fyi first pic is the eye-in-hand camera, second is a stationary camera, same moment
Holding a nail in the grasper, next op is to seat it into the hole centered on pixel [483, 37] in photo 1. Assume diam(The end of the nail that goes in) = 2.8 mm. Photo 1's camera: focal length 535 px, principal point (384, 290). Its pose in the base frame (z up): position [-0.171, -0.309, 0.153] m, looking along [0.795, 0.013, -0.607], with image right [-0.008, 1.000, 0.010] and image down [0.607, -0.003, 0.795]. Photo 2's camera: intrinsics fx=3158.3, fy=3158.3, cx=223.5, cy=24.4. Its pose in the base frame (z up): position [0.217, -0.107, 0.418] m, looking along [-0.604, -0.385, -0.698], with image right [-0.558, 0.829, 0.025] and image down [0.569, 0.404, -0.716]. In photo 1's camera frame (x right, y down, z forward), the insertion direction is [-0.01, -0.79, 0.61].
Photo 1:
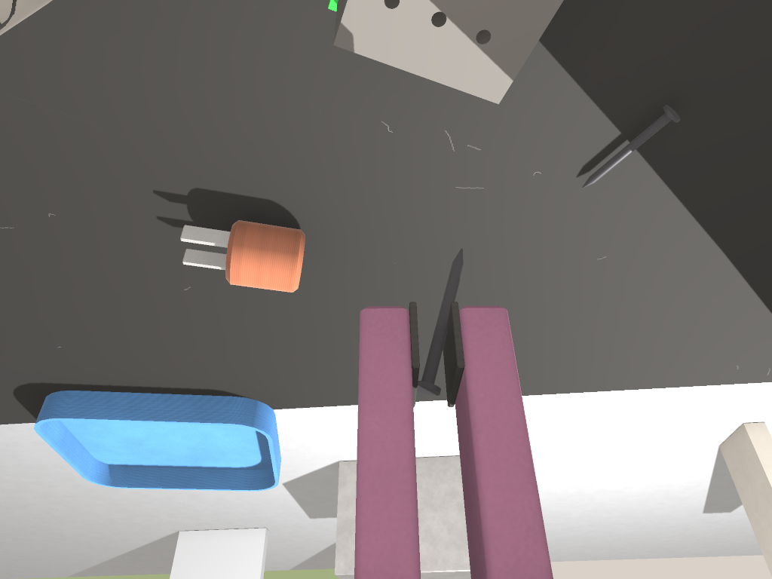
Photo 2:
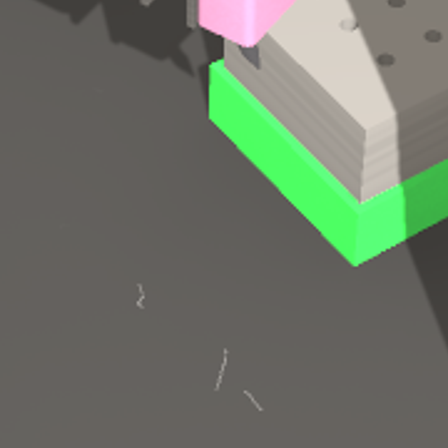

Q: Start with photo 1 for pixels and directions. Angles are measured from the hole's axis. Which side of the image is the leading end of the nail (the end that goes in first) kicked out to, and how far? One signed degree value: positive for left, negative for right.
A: -19.4°
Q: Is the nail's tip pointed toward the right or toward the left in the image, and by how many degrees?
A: Toward the right, 19.4°
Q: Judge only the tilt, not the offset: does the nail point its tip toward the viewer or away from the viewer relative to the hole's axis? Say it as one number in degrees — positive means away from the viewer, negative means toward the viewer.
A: -8.7
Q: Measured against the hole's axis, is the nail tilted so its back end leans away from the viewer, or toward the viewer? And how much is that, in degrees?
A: 8.7 degrees away
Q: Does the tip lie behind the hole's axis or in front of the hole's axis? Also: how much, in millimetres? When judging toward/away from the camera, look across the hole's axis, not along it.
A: 34.2 mm behind
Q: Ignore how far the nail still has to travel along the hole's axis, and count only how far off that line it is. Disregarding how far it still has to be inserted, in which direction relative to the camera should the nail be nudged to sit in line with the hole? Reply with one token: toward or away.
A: toward
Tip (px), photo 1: (461, 248)
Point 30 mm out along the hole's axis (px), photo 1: (504, 125)
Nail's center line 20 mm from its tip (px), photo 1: (441, 327)
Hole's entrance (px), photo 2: (385, 60)
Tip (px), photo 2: (259, 68)
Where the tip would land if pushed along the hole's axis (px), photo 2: (253, 182)
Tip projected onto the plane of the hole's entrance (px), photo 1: (452, 173)
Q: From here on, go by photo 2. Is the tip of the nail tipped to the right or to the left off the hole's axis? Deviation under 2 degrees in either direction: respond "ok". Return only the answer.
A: Right
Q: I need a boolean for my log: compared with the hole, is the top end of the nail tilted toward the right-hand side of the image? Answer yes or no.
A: no
